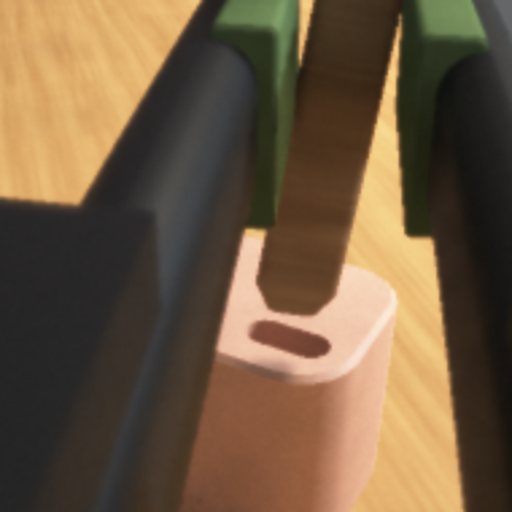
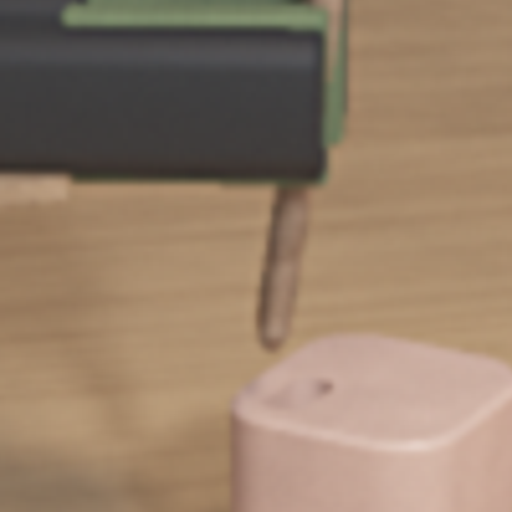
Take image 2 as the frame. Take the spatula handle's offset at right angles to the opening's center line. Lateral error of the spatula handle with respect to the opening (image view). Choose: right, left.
Left
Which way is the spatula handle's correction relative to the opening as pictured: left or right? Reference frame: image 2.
Right
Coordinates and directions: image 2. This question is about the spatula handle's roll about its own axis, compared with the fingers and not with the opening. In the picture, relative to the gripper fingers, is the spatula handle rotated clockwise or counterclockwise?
It's rotated counterclockwise.
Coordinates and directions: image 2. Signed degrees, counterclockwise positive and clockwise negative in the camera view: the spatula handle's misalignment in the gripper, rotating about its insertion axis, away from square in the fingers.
8°
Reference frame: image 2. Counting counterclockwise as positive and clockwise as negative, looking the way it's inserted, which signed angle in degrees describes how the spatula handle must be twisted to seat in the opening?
-28°
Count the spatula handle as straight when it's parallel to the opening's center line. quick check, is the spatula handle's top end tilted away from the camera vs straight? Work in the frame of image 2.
no
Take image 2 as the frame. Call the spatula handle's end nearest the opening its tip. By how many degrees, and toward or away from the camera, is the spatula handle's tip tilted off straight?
8 degrees, away from the camera.
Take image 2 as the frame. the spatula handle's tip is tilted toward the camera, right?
no
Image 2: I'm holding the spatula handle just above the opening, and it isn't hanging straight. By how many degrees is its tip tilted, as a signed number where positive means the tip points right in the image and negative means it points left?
-8°
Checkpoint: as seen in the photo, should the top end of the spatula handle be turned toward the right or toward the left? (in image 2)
left
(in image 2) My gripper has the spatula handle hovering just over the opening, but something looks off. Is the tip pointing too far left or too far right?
Too far left.
